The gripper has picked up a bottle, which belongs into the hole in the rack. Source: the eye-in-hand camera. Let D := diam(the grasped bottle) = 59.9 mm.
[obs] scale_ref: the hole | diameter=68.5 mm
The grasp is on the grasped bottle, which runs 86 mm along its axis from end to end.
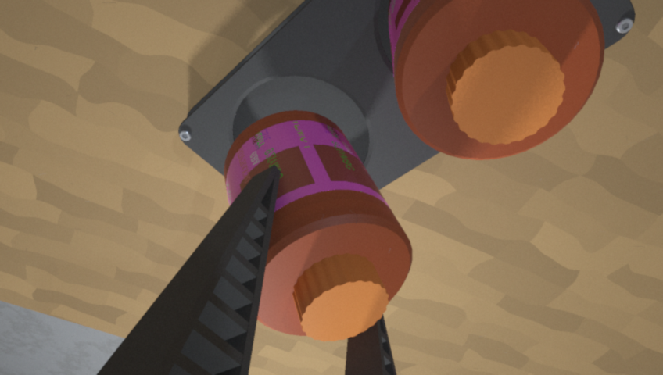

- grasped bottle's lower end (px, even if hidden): [288, 165]
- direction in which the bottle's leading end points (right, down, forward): [-0.29, -0.59, 0.75]
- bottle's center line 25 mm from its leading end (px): [301, 198]
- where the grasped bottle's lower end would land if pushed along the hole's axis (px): [294, 145]
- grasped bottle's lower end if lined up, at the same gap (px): [295, 162]
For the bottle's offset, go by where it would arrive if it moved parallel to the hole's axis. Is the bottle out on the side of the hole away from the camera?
Yes
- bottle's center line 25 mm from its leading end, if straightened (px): [280, 199]
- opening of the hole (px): [300, 141]
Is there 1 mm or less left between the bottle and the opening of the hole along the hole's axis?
no
